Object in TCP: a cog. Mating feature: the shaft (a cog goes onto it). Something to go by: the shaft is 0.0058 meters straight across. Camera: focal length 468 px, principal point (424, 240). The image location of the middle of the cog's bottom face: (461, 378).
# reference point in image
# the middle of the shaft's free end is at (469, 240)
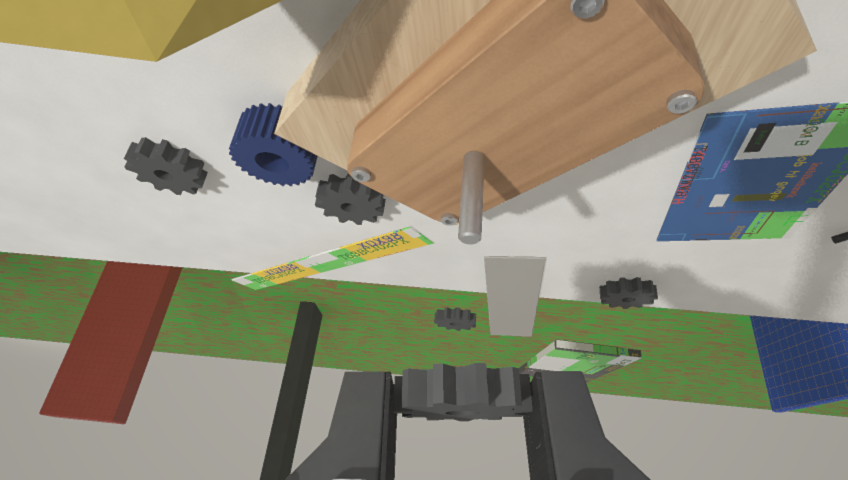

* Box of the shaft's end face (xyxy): [460, 235, 478, 244]
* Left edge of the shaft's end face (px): (460, 239)
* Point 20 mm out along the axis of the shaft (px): (465, 317)
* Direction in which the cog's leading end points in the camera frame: [0.00, -0.89, 0.46]
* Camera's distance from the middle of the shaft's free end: 11.6 cm
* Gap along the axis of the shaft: 31.8 mm
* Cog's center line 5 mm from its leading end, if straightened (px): (460, 400)
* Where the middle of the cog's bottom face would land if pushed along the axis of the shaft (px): (468, 254)

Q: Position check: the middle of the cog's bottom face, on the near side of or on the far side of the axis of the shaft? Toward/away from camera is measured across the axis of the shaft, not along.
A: Far side

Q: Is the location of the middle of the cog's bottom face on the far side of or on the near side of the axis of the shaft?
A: Far side

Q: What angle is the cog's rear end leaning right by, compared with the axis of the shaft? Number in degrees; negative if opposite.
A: +5
